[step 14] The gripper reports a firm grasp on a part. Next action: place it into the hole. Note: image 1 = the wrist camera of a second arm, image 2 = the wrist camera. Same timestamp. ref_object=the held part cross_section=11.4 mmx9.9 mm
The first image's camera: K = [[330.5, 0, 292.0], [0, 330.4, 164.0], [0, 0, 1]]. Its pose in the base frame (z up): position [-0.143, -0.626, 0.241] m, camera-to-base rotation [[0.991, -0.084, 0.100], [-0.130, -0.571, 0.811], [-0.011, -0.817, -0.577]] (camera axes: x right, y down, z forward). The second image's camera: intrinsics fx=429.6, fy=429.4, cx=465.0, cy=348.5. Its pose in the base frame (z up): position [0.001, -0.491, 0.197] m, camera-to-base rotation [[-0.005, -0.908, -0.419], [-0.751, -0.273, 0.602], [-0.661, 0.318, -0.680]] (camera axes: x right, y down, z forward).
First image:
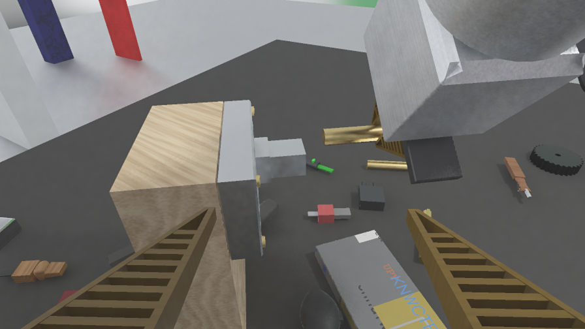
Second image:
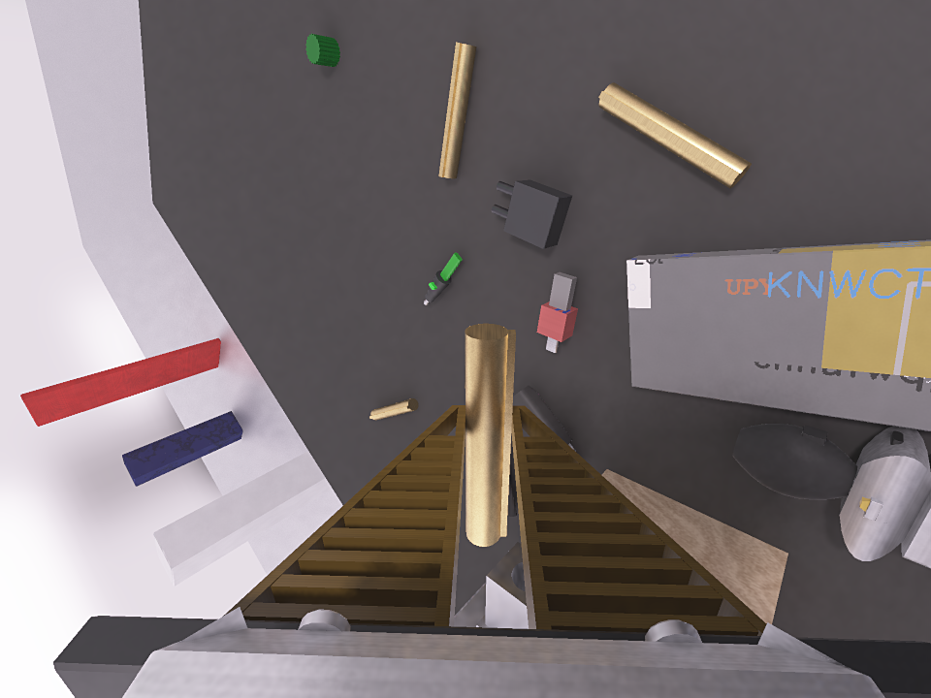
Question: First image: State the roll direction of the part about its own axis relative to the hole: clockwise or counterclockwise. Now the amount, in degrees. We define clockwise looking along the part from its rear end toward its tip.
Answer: counterclockwise, 39°
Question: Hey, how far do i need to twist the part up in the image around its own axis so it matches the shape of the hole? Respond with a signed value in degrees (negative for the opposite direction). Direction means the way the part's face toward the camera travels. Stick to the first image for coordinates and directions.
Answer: +39
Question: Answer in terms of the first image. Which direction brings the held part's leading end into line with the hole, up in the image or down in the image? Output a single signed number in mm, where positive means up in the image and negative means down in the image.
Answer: -12.4
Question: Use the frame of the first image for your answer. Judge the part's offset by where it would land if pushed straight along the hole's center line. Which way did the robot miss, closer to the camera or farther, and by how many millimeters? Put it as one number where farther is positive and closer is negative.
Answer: +5.9 mm
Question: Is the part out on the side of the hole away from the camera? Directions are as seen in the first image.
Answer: Yes
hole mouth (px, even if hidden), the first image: (303, 156)
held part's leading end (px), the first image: (323, 136)
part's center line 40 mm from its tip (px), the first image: (380, 131)
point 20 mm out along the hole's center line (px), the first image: (333, 154)
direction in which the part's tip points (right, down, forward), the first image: [-0.99, 0.08, -0.10]
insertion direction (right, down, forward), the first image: [-0.99, 0.08, -0.10]
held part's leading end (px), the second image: (483, 532)
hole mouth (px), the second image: (528, 576)
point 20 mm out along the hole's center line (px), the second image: (532, 527)
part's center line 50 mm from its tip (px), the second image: (485, 378)
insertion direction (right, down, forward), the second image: [0.01, 0.91, 0.42]
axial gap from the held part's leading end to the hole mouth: 15.6 mm
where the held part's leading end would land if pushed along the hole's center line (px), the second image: (482, 569)
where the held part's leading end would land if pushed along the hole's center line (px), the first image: (300, 138)
